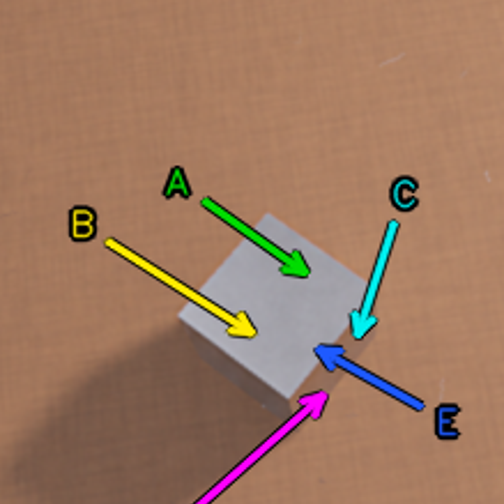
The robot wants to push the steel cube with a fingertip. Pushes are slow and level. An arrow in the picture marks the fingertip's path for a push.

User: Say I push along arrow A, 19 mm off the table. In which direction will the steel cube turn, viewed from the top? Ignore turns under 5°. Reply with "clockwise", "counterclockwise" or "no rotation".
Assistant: clockwise
